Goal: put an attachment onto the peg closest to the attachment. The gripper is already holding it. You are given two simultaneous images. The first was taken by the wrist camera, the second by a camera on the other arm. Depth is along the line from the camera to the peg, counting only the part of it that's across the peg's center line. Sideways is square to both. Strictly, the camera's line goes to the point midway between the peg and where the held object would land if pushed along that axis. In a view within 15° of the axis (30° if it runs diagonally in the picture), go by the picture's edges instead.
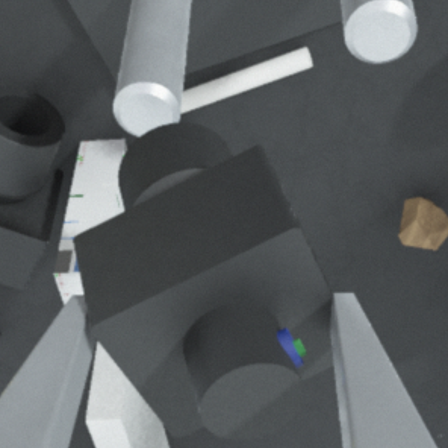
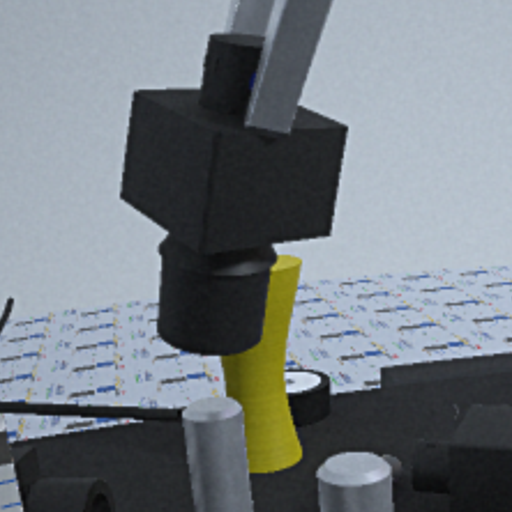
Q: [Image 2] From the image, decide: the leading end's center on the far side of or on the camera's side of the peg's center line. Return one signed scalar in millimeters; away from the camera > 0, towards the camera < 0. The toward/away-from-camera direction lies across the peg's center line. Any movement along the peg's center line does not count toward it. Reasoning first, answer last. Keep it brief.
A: Image 2: leading end at (209,331), peg at (211,404)
Image 1: leading end at (176,174), peg at (146,115)
Let g be the gap along the axis, d the offset away from image 2's camera, and s the offset to the right in image 2
s ≈ 1.4 mm
In image 2 it looks 20.6 mm out along the axis: 0.95 g + 0.32 d = 20.6
In image 1 it looks 9.6 mm across the axis (right is positive): -1.0 d - 0.05 s = 9.6
Solving: g = 24.9 mm, d = -9.7 mm
Answer: -9.7
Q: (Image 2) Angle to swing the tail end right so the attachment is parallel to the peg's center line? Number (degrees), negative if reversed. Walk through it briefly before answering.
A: Leading end at (209,331)
50 mm back along its center line: (229,160)
If it were straight, that would be at (199,153)
The difference has a component of 29.6 px right
At about 3.74 px/mm, that's 29.6 / 3.74 = 7.9 mm
Its tail end leans asin(7.9 / 50) = 9° that way, so its leading end points left
Answer: -9
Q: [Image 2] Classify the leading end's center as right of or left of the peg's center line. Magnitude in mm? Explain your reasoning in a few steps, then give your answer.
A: Leading end at (209,331), peg at (211,404)
Gap along the axis ≈ 25.0 mm
Pushed straight on, it lands at (217,414)
Its miss has a component of 4.6 px right
Scale that way ≈ 3.33 px/mm
Offset = 4.6 / 3.33 = 1.4 mm
Answer: 1.4 mm right
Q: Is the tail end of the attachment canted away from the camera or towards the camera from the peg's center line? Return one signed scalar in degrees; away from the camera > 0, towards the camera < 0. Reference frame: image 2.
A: -13
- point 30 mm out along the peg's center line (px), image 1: (136,187)
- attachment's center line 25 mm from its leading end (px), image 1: (195,230)
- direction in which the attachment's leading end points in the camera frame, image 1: [-0.24, -0.64, 0.73]
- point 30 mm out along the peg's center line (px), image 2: (202,307)
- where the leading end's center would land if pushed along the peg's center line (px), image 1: (182,115)
